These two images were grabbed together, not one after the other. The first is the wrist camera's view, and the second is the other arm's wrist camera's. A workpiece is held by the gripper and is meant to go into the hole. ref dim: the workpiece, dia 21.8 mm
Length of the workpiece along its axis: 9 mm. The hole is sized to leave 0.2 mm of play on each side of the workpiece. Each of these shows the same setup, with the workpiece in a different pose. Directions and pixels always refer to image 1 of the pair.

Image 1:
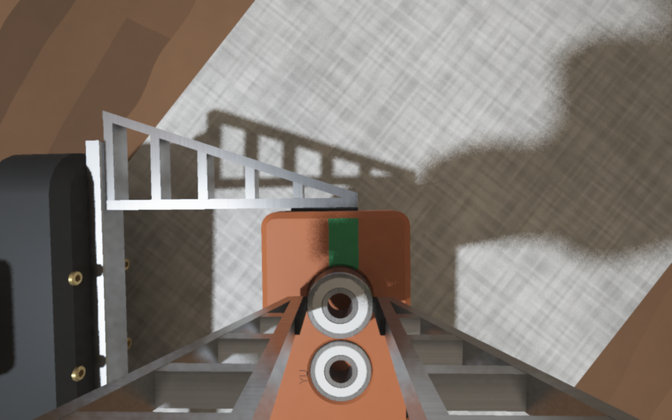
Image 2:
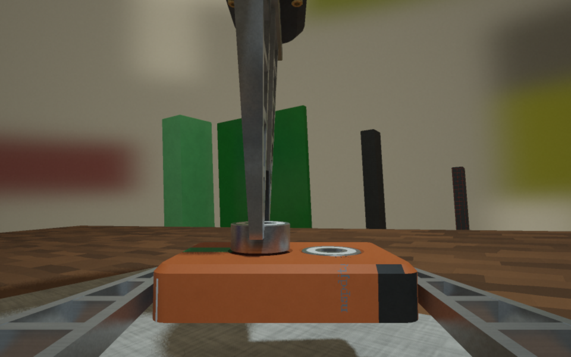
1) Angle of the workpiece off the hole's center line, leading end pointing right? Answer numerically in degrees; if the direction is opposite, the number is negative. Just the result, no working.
0.0

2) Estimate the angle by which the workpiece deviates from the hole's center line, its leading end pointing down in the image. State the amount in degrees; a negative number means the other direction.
0.0
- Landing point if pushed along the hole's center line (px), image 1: (340, 297)

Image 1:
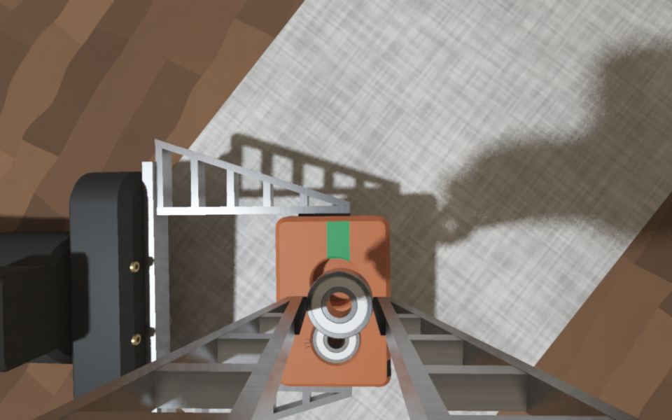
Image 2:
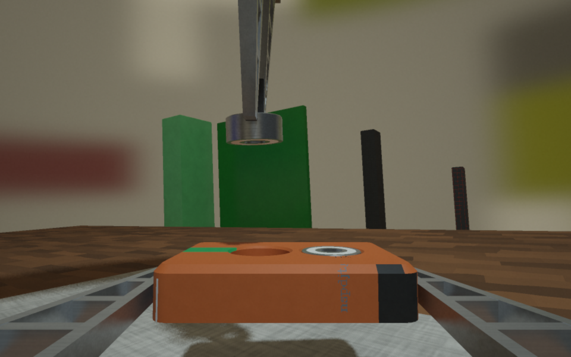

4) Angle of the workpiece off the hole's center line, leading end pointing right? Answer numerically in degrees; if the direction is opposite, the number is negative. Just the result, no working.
3.2

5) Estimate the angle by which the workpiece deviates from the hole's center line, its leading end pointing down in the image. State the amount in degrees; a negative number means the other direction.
2.1
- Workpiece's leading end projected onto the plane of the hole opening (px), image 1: (343, 276)

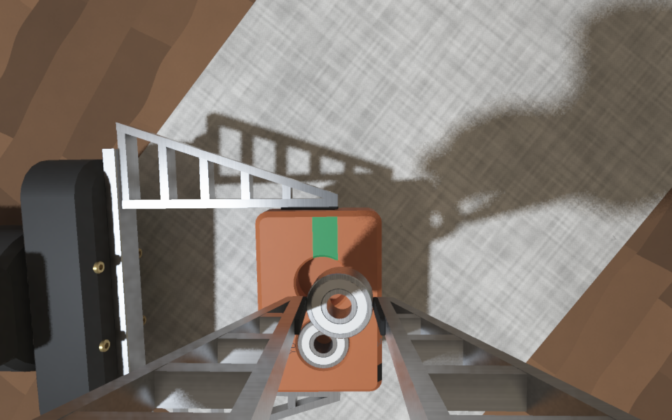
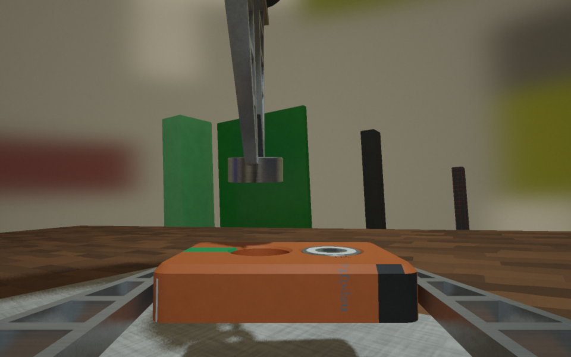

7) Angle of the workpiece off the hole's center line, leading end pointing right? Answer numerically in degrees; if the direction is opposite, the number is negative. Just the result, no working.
5.5
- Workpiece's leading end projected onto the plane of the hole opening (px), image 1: (341, 277)
